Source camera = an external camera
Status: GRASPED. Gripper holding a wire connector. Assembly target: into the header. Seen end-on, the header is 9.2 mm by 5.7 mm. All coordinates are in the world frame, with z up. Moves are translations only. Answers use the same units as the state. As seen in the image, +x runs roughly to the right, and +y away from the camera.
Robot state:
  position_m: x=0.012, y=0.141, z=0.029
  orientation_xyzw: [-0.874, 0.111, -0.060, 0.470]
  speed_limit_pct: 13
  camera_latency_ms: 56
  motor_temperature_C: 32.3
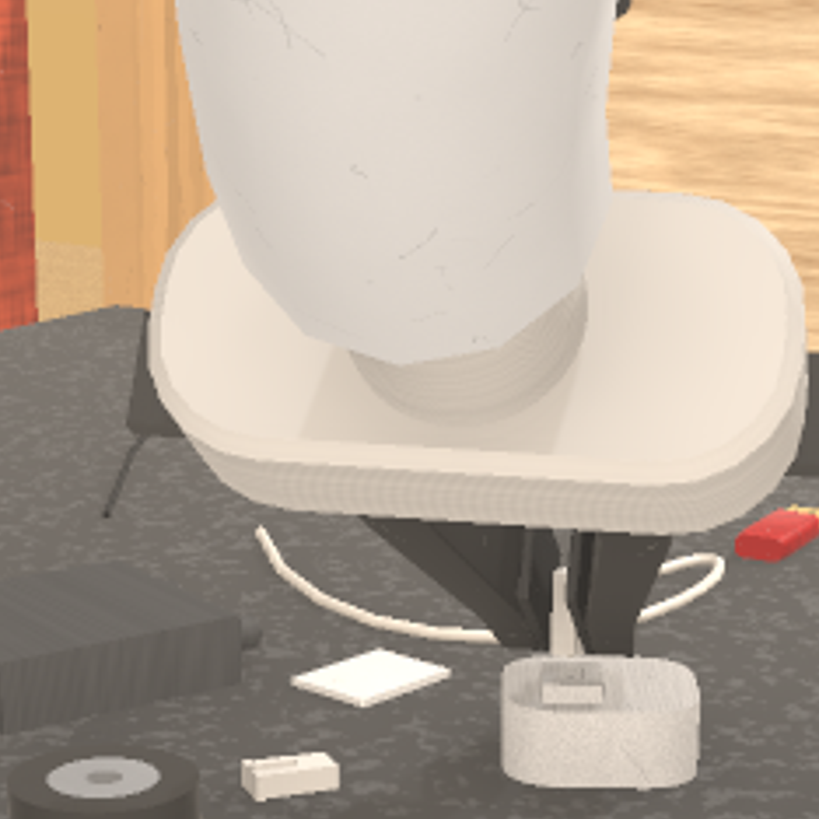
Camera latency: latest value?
56 ms

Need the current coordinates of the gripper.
x=0.012, y=0.141, z=0.029
